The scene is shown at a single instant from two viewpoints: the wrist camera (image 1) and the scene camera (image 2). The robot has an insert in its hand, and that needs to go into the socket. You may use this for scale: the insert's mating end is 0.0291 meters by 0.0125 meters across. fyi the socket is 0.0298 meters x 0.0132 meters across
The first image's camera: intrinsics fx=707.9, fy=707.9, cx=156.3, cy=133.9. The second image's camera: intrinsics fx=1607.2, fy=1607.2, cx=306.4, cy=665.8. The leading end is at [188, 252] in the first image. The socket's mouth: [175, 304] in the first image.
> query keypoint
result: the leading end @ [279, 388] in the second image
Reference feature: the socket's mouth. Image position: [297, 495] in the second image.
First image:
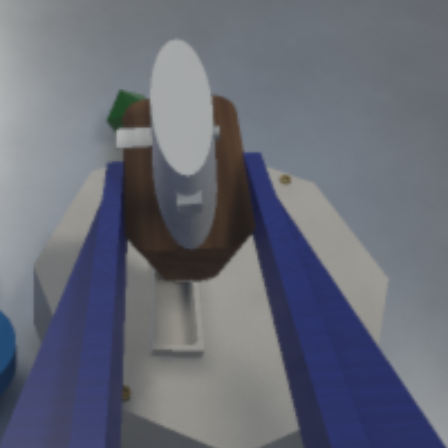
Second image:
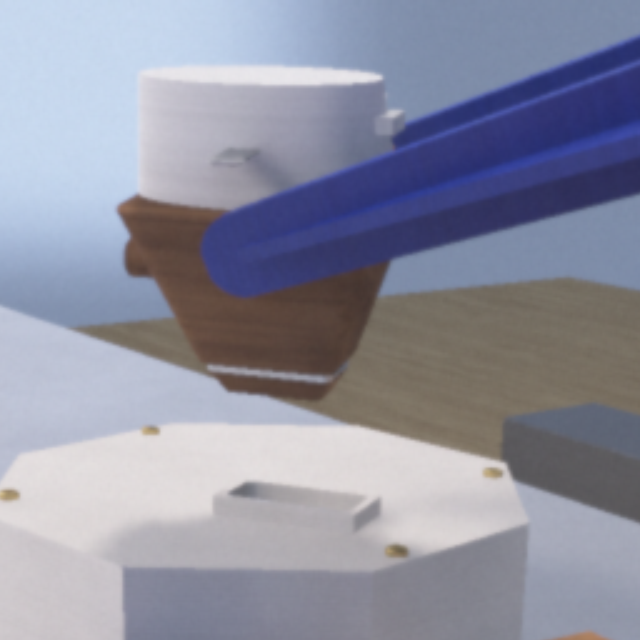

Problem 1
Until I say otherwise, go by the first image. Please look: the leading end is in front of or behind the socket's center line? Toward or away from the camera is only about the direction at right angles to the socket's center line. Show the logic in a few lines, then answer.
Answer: The first image: leading end at [188, 252], socket at [175, 304]
The second image: leading end at [279, 388], socket at [297, 495]
Let g be the gap along the axis, d the offset away from the first image's camera, and s the offset to the right in the first image
s ≈ -0.3 mm
In the first image it looks 16.8 mm out along the axis: 0.55 g + 0.84 d = 16.8
In the second image it looks 22.9 mm out along the axis: 0.96 g + 0.17 d + 0.22 s = 22.9
Solving: g = 23.1 mm, d = 4.9 mm
Answer: behind

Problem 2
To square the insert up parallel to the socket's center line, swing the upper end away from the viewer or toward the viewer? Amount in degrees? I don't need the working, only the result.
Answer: away, 3 deg

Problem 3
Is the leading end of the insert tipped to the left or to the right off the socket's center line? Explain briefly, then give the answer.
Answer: Leading end at [188, 252]
50 mm back along its center line: [182, 142]
If it were straight, that would be at [215, 142]
The difference has a component of 31.9 px to the left
At about 3.7 px/mm, that's 31.9 / 3.7 = 8.6 mm
Its upper end leans asin(8.6 / 50) = 10° that way, so its leading end points to the right
Answer: right

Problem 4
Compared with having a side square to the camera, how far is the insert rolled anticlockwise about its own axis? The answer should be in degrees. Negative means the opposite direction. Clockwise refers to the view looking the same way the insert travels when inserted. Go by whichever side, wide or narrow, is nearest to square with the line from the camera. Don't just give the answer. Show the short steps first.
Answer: Across its leading end, its midline runs from [173, 253] to [203, 251]
Square to the camera, that would run from [173, 252] to [203, 251]
So it's rolled about 2° anticlockwise
Answer: 2
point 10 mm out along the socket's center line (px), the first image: [179, 288]
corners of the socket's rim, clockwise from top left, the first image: [154, 267], [191, 268], [198, 345], [157, 344]
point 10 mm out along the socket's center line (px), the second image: [297, 450]
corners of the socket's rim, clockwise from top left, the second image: [223, 494], [248, 479], [371, 496], [349, 511]
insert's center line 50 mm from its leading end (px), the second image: [263, 153]
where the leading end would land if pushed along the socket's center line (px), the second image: [278, 491]
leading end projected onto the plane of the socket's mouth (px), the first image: [178, 292]
